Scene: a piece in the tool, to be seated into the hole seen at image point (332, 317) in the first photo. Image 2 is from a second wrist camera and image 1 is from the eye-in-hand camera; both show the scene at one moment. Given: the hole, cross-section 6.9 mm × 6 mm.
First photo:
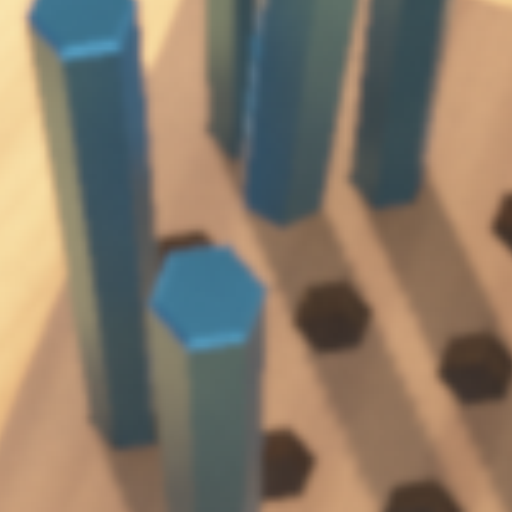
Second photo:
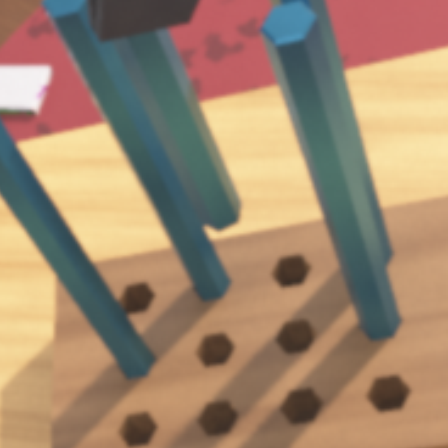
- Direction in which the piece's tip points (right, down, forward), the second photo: [0.32, 0.41, 0.85]
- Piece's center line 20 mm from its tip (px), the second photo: (184, 132)

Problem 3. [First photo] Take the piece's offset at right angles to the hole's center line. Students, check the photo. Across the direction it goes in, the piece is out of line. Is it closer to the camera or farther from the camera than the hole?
Closer

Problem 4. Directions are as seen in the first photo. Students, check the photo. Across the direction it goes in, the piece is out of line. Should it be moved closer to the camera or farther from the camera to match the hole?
Farther
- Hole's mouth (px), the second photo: (296, 336)
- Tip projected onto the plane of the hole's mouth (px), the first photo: (275, 345)
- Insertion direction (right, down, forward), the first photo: [-0.01, 0.24, 0.97]
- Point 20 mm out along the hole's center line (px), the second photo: (268, 271)

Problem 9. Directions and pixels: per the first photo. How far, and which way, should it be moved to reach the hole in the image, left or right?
4.4 mm right

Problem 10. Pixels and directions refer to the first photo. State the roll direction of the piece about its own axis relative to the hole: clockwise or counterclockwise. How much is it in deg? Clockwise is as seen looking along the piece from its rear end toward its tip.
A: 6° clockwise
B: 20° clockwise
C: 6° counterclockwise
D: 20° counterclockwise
D

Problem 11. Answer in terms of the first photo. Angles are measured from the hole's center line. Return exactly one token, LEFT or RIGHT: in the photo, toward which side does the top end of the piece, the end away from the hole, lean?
RIGHT
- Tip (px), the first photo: (282, 188)
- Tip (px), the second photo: (222, 214)
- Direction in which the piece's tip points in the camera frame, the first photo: [-0.05, 0.24, 0.97]
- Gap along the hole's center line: 31.3 mm
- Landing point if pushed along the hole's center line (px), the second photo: (271, 321)
